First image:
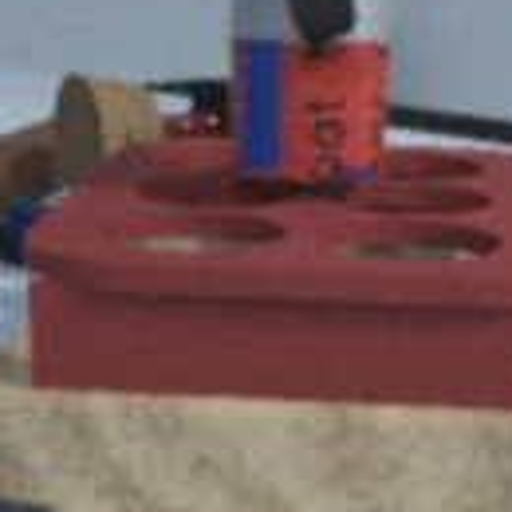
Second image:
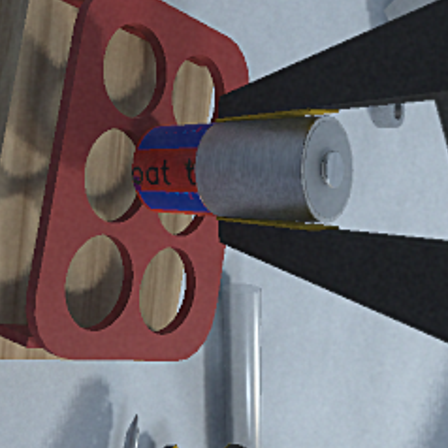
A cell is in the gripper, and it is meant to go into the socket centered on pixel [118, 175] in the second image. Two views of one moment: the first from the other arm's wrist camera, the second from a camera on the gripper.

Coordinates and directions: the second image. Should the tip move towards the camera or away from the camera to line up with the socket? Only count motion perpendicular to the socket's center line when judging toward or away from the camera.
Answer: Towards
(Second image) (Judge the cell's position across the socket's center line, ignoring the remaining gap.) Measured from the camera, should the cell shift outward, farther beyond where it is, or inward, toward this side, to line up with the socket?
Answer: Inward
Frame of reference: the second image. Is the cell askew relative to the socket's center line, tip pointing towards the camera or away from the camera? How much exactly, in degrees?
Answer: 0°
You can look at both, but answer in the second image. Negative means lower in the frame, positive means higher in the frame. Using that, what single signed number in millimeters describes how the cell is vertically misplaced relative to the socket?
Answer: +2.7 mm
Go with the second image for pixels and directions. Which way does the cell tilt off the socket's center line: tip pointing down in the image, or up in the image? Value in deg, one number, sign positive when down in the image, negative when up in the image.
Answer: 3
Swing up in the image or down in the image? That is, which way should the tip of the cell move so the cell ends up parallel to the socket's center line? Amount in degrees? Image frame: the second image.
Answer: 3° up
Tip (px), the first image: (306, 173)
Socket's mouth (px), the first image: (218, 190)
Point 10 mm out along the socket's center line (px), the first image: (218, 129)
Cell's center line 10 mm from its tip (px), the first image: (308, 112)
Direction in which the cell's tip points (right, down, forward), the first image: [-0.03, 0.94, 0.34]
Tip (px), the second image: (159, 169)
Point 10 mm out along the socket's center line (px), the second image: (145, 177)
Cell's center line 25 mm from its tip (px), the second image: (234, 169)
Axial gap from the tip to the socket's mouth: 0.26 cm
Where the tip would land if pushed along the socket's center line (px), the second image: (152, 168)
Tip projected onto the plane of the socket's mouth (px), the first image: (306, 189)
